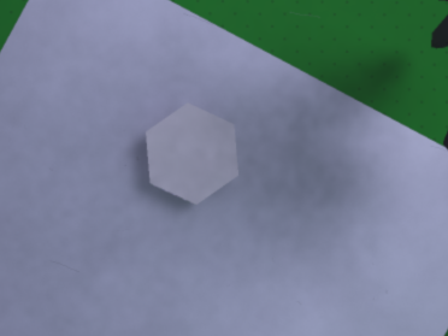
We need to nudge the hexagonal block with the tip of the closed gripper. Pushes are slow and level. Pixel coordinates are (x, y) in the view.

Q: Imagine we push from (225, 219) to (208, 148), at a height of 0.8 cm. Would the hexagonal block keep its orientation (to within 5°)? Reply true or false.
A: false
